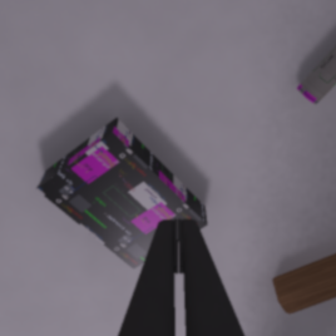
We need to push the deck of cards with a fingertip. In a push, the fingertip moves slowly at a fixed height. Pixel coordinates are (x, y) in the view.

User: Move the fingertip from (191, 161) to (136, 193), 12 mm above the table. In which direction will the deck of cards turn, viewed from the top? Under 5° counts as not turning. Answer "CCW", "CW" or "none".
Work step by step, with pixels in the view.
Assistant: In the view, it goes mostly left.
The center of mass is at (125, 198).
The push's line passes through the center of mass.
Pushing left, through the center of mass, slides it with almost no turn.
Answer: none
